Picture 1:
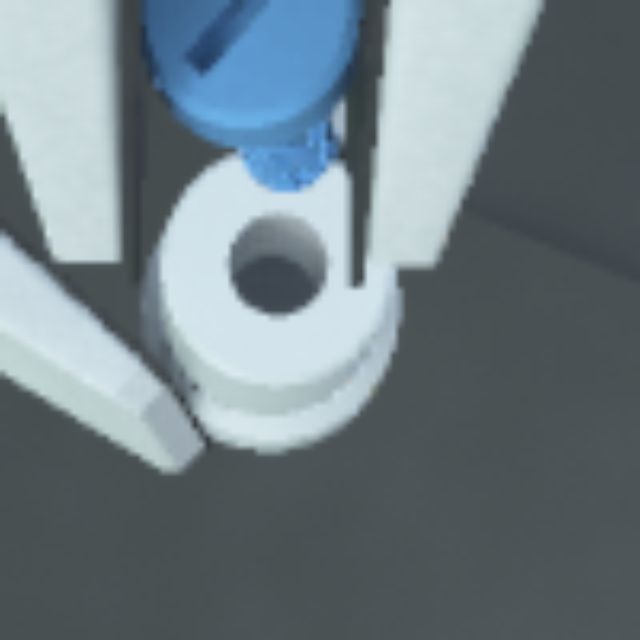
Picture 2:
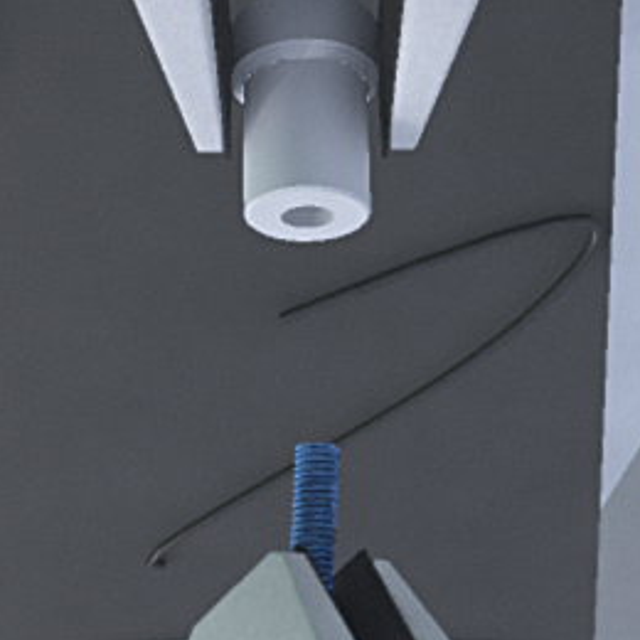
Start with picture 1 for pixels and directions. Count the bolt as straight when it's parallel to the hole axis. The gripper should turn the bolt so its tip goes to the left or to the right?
So the tip goes to the left.
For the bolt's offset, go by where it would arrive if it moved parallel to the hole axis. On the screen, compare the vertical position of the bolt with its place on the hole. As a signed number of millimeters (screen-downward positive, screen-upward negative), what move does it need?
+1.2 mm
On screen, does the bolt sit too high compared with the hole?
Yes
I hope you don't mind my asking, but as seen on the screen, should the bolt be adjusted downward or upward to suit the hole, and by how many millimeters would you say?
Downward, 1.2 mm
